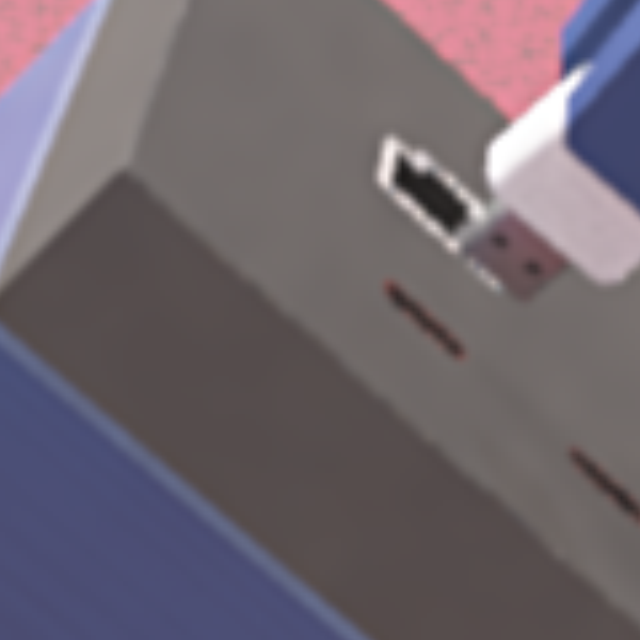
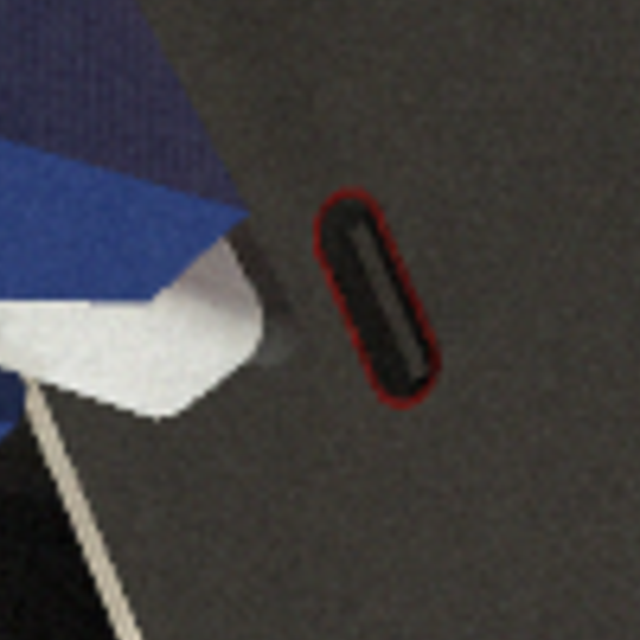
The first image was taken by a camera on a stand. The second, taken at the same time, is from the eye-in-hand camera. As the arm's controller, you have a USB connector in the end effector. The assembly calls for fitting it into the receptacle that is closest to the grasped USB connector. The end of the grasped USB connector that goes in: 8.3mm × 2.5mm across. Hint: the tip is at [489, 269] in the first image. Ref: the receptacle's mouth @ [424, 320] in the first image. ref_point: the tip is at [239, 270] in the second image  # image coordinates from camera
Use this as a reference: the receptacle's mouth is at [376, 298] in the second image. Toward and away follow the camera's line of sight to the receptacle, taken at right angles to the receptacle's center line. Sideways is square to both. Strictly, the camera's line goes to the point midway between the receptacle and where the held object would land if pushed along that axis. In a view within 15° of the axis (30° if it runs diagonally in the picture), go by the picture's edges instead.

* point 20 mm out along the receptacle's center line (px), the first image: [599, 158]
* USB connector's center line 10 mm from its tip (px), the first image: [576, 196]
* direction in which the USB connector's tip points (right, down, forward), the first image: [-0.68, 0.50, 0.54]
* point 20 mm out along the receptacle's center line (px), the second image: [31, 222]
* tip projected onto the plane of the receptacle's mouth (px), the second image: [346, 293]
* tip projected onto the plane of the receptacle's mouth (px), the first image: [433, 321]

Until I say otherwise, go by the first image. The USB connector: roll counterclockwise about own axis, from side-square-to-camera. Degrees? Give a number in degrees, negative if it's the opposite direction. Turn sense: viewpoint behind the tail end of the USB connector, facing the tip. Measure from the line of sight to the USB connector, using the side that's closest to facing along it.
23

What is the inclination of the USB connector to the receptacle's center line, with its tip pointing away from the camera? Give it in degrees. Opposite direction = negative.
7

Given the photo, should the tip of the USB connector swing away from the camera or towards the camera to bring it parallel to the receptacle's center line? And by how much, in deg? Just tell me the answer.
towards, 7°

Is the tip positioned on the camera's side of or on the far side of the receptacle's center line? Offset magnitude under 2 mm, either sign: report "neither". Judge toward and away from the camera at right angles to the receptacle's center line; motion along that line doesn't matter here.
neither

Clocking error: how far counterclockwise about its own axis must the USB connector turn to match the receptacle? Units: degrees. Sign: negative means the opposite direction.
-6

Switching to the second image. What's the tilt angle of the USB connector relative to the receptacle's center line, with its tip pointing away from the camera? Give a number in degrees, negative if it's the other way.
5

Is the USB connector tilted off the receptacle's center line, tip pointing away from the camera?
yes
